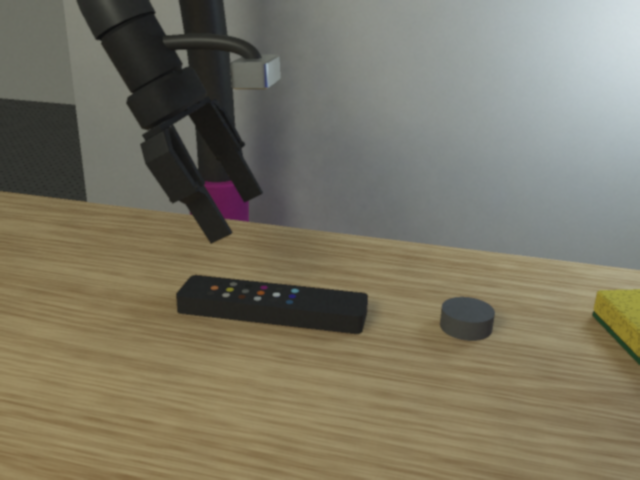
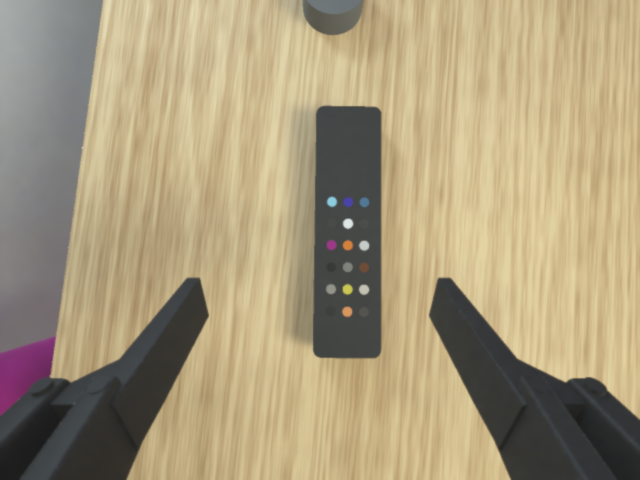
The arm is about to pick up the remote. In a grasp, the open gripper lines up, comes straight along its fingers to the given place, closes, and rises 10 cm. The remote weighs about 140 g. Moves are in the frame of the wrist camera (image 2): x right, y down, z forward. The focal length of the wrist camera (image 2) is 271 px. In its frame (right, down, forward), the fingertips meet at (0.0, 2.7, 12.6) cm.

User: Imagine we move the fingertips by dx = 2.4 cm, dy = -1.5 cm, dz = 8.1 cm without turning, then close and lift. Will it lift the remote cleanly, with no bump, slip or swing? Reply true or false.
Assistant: true

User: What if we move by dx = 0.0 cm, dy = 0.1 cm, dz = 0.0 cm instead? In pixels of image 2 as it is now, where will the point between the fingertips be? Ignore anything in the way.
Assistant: (319, 300)

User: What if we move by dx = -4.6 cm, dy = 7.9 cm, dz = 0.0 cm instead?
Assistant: (219, 468)

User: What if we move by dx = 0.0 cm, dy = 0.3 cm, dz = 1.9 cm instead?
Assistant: (319, 295)

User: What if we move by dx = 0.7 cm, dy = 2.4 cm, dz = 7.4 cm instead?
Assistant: (329, 308)

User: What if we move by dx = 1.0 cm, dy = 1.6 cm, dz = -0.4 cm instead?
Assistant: (341, 334)

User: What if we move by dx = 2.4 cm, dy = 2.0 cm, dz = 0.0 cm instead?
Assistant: (369, 340)

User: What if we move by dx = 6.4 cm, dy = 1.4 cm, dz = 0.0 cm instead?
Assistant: (456, 326)

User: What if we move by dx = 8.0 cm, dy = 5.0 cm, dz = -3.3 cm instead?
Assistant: (552, 465)
